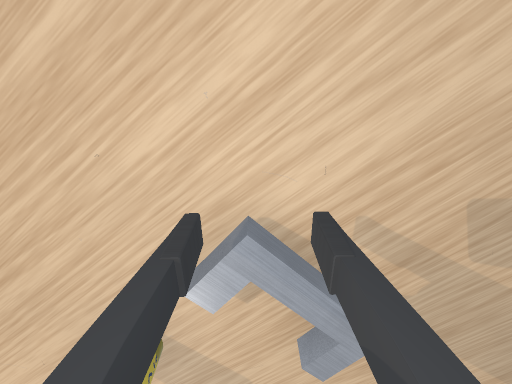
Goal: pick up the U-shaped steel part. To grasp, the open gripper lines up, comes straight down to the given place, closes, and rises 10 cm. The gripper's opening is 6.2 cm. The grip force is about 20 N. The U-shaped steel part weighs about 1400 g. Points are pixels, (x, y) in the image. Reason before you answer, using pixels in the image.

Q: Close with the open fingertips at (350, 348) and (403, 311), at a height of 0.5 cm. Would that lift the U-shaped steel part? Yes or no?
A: Way in: clear.
Between the pads: nothing. They close 0.3 cm to the side of it.
Answer: No
